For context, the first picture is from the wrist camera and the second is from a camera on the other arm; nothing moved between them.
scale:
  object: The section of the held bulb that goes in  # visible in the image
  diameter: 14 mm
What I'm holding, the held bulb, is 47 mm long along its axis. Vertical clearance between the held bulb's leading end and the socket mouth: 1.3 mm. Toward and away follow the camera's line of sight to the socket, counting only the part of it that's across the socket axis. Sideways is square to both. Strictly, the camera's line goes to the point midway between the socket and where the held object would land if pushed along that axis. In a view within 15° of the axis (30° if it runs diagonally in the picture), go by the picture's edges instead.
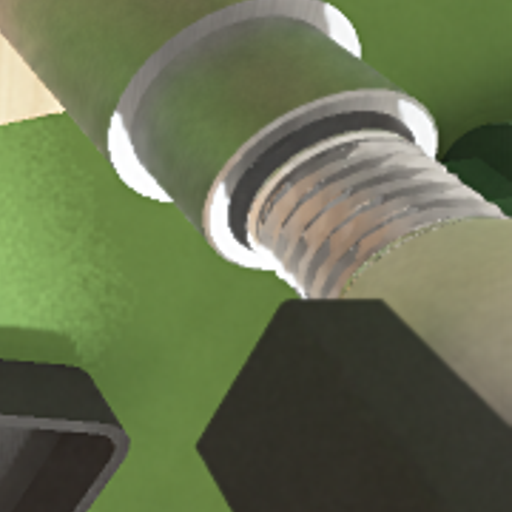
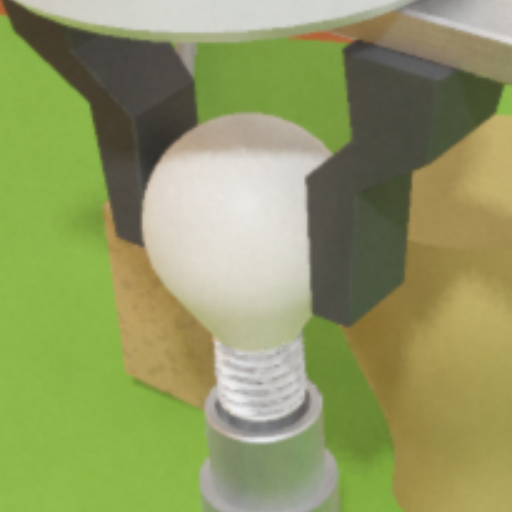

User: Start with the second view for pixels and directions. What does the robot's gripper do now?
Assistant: It's lined up and straight, so push it straight in.
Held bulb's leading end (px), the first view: (328, 195)
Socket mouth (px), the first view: (319, 187)
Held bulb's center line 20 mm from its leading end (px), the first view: (489, 343)
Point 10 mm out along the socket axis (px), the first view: (391, 253)
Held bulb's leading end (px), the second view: (262, 395)
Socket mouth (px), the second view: (263, 402)
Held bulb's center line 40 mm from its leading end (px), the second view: (245, 172)
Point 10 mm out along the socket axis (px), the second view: (259, 351)
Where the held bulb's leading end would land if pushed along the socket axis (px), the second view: (263, 402)
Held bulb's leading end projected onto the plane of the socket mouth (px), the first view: (319, 187)
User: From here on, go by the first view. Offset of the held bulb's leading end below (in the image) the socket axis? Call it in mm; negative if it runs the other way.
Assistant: 0.0
